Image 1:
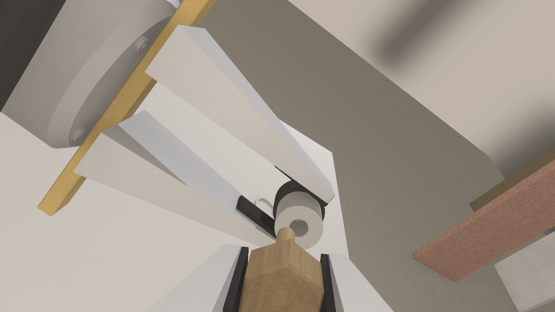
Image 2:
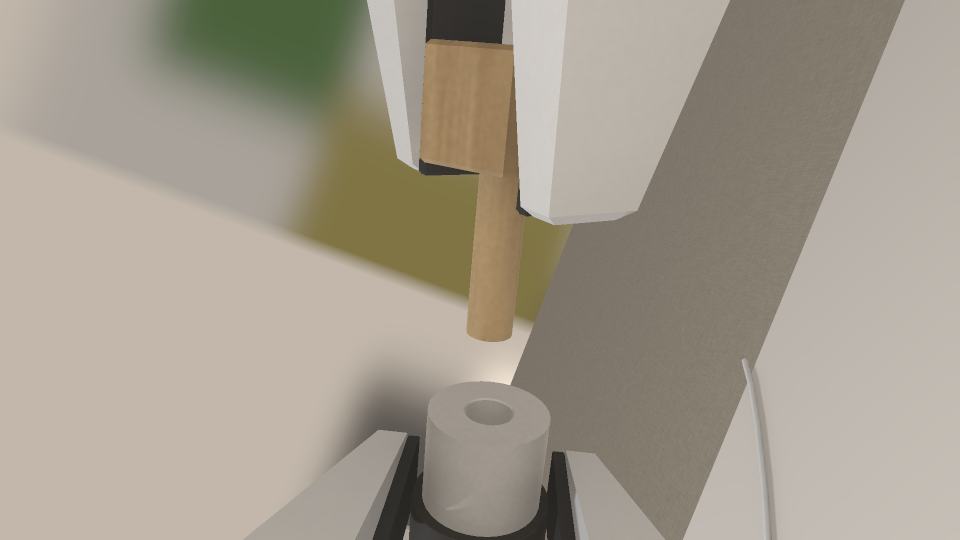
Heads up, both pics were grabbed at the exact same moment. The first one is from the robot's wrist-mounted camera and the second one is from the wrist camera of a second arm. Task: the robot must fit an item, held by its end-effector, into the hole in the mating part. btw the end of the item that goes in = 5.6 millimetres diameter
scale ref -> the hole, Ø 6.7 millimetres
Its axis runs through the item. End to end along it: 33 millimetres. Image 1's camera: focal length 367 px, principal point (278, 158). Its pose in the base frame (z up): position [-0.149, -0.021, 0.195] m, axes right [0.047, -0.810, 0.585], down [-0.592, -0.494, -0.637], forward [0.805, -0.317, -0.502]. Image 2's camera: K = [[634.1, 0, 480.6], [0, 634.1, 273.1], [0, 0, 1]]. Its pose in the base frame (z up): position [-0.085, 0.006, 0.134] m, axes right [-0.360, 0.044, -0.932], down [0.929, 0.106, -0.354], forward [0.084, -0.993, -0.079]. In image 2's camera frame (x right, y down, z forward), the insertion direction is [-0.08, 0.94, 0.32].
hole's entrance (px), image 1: (298, 228)
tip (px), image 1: (285, 235)
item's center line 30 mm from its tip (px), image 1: (281, 297)
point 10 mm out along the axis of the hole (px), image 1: (298, 242)
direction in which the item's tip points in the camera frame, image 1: [0.06, -0.26, 0.96]
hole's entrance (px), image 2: (489, 411)
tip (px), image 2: (489, 332)
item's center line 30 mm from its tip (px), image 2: (514, 74)
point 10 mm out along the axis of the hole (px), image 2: (495, 345)
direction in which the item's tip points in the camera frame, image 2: [-0.08, 0.94, 0.32]
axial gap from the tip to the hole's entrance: 14.4 mm
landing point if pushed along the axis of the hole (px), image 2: (479, 434)
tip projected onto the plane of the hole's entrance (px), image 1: (287, 215)
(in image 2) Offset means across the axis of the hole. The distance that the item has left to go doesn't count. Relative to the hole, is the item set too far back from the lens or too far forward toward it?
Too far forward toward the lens, 6.0 mm.
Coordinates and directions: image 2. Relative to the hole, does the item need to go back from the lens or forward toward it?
Back from the lens, 6.0 mm.
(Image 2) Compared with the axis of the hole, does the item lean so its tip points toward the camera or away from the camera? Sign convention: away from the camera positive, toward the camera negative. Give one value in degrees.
0
